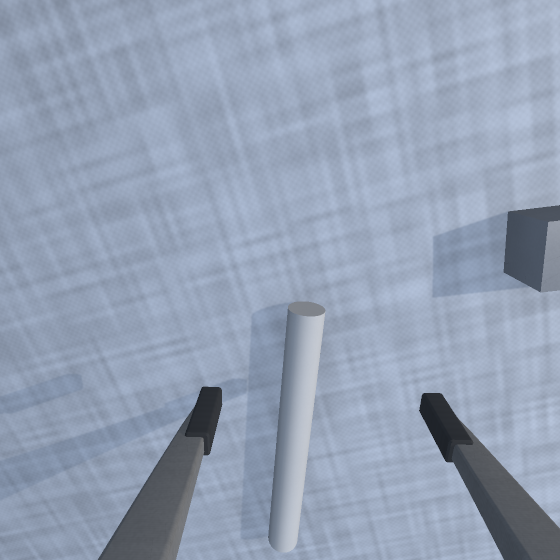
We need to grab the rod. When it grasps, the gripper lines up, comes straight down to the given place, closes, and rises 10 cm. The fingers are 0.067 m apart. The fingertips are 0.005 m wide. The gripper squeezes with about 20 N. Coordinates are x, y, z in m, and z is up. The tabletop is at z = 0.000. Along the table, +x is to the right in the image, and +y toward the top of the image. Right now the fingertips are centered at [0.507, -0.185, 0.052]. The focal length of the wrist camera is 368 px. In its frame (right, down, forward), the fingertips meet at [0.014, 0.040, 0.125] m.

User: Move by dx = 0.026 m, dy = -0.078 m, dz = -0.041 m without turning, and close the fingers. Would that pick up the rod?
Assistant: No
